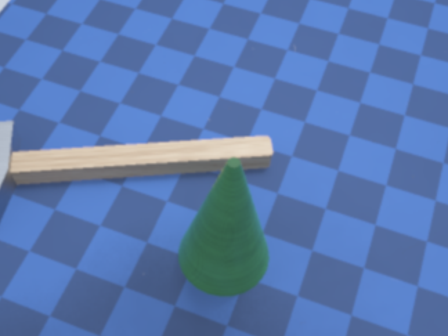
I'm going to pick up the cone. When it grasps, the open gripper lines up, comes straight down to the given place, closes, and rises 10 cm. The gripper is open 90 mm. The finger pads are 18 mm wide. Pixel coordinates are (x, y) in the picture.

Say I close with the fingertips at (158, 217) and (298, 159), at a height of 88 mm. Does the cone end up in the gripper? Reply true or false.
true
